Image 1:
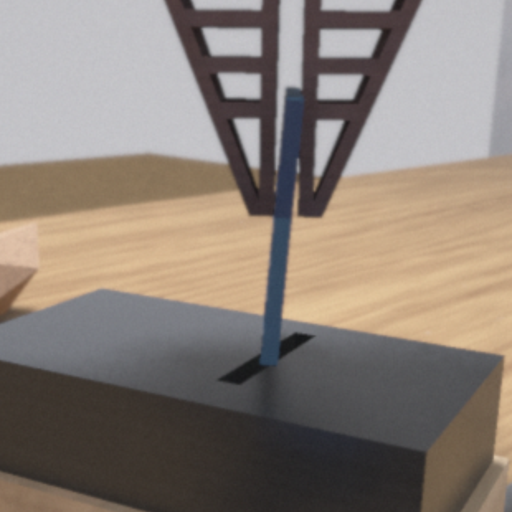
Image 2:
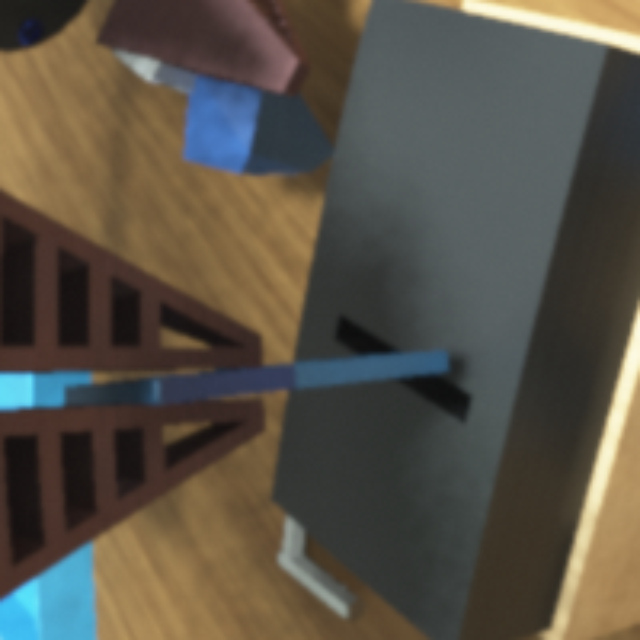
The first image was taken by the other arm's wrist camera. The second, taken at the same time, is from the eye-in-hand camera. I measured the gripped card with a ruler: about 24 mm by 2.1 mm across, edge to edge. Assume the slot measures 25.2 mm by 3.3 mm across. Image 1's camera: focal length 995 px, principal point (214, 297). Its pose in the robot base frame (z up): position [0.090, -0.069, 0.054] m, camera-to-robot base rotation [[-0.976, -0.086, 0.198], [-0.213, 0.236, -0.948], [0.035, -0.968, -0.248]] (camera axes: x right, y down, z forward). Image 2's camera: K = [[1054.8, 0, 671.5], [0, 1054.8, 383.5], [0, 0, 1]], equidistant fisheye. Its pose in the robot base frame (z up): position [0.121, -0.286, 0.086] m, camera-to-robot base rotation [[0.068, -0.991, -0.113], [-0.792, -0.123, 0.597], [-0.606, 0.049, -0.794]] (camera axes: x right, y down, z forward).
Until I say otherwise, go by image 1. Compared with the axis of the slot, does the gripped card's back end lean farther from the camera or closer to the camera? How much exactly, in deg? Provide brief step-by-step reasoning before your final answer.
If it were straight, the gripped card would be seen about 73° from end-on
It's seen about 73° from end-on
Its back end leans 73 - 73 = 0°
So: 0 degrees
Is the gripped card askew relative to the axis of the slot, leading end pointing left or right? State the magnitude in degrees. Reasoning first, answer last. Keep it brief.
Leading end at (269, 337)
30 mm back along its center line: (292, 107)
If it were straight, that would be at (281, 107)
The difference has a component of 10.9 px right
At about 8.03 px/mm, that's 10.9 / 8.03 = 1.4 mm
Its back end leans asin(1.4 / 30) = 3° that way, so its leading end points left
So: 3 degrees left
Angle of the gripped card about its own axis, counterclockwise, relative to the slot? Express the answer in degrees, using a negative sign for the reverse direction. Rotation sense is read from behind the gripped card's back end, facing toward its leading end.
+24
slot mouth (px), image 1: (269, 356)
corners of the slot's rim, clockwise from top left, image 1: (215, 380), (295, 332), (316, 335), (239, 385)
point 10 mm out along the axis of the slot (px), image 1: (273, 283)
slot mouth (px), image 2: (397, 365)
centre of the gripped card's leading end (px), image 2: (378, 365)
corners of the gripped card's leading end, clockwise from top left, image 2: (318, 360), (448, 349), (450, 370), (320, 377)
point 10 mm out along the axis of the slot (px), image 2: (322, 368)
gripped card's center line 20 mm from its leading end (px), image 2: (216, 382)
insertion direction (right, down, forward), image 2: [0.61, -0.05, 0.79]
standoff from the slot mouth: 2.6 mm
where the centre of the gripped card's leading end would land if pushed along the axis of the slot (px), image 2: (397, 364)
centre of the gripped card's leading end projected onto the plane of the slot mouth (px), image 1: (269, 356)
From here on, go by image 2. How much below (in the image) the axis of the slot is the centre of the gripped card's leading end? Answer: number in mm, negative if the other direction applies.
-0.1
